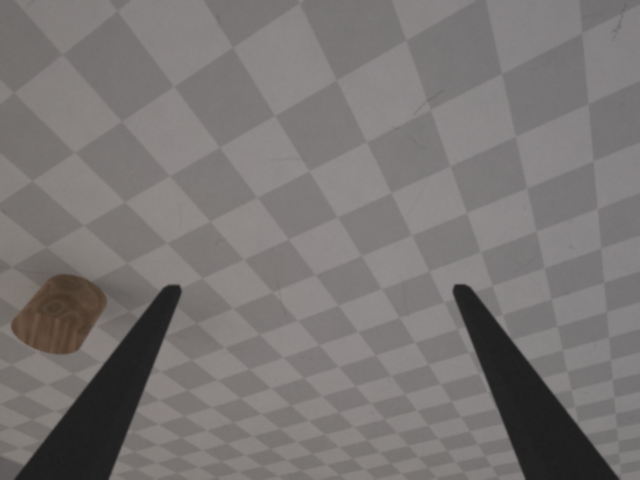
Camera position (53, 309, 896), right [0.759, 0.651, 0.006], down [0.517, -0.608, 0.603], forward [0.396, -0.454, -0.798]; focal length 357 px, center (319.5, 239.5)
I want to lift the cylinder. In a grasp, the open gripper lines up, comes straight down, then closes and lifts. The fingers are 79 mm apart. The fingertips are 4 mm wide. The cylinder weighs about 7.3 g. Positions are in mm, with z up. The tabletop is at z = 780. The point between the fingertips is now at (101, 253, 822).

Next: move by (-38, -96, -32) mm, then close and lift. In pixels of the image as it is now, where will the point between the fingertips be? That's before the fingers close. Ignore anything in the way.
(110, 315)

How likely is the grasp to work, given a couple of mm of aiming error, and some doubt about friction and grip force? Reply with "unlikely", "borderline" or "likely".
borderline

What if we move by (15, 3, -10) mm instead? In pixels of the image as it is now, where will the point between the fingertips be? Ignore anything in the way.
(357, 282)

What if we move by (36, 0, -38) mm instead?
(384, 263)

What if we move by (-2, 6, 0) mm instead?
(325, 274)

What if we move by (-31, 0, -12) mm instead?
(234, 206)

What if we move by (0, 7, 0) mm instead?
(332, 276)
